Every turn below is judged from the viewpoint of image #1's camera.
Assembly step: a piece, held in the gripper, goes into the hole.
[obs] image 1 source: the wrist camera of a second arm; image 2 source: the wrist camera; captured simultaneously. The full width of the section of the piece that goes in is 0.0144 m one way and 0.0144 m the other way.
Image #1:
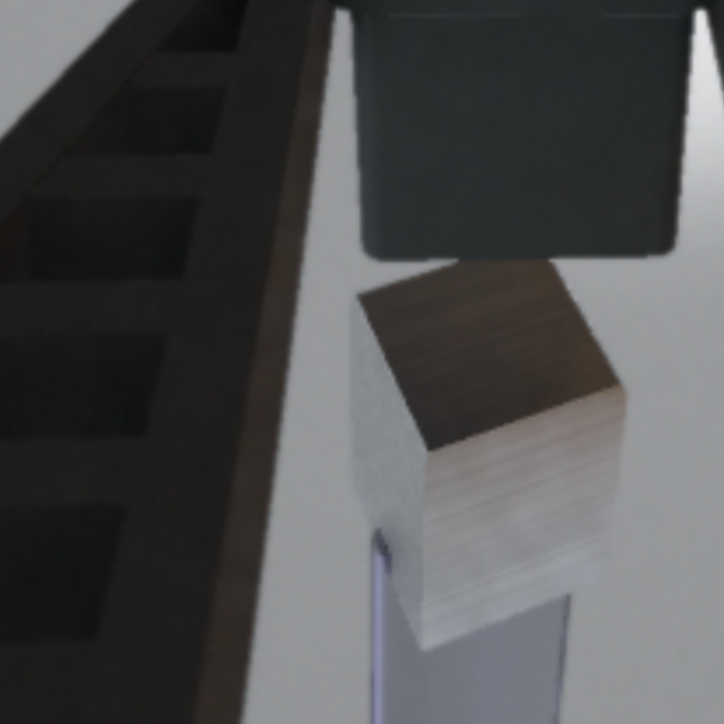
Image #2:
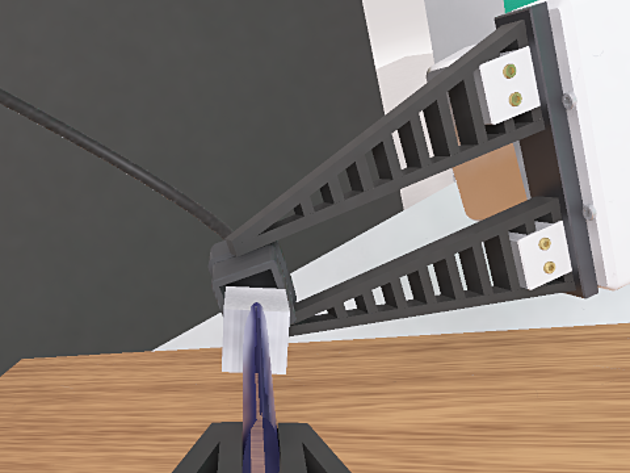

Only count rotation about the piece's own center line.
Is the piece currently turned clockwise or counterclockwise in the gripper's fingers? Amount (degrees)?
Counterclockwise, 2°
